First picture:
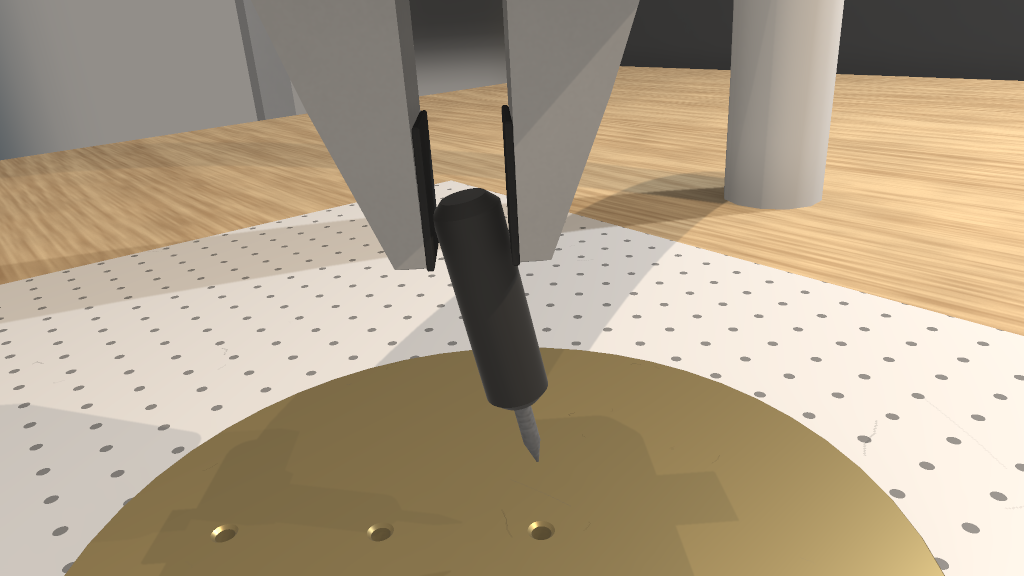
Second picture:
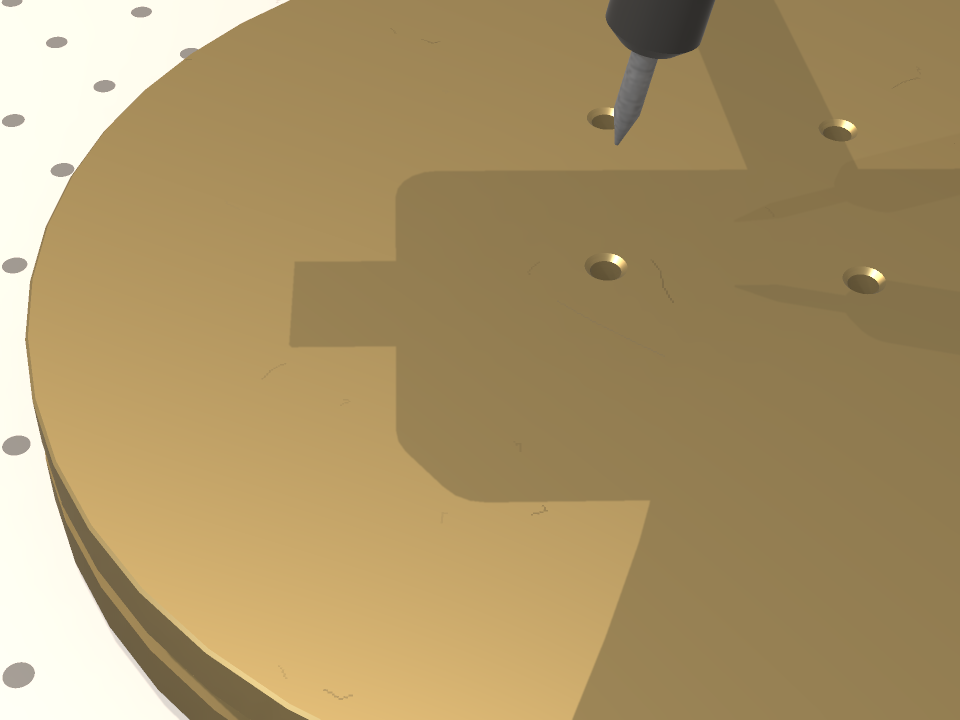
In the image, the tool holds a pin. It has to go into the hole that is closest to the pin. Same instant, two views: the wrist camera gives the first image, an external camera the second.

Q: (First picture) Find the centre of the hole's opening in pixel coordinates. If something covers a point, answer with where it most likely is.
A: [541, 530]
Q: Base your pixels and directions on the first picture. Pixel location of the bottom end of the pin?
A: [537, 461]
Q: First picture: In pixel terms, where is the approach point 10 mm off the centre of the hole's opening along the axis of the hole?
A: [539, 490]
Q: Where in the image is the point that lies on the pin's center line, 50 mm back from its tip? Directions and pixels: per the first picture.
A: [470, 223]
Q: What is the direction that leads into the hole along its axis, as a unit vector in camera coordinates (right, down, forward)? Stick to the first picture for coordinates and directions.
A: [0.06, 0.92, 0.38]
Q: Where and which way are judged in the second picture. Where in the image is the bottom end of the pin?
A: [616, 144]
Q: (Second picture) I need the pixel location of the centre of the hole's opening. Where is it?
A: [606, 266]
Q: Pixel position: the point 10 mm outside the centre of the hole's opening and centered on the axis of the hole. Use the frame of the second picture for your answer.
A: [611, 206]
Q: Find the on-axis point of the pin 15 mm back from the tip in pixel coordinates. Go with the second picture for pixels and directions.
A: [649, 40]
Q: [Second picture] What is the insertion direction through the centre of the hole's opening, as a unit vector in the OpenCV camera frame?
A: [-0.02, 0.73, 0.69]
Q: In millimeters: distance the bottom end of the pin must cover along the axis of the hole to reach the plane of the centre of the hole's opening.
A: 18.4 mm
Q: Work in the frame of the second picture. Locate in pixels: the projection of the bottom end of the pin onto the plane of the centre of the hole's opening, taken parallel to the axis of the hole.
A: [605, 258]
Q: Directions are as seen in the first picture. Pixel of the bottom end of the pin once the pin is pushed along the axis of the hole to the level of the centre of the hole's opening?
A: [541, 536]
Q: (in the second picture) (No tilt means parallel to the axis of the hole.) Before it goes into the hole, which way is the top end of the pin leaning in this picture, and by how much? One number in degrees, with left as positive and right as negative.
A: -10°
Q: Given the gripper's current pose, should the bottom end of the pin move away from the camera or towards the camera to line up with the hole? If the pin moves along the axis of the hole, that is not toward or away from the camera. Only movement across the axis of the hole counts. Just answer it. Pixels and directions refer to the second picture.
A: towards
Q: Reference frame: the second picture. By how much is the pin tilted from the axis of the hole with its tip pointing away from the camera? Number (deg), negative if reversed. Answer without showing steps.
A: -3
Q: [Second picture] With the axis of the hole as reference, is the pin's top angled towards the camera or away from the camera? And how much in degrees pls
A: away, 3 degrees
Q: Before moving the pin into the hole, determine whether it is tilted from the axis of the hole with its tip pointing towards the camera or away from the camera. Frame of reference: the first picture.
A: away
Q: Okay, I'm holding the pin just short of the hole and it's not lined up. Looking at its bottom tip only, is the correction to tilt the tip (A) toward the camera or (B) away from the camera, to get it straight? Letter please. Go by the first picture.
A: A
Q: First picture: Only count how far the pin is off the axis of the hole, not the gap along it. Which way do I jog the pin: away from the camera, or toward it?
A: away
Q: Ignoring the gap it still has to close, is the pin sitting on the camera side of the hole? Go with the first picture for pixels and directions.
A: Yes
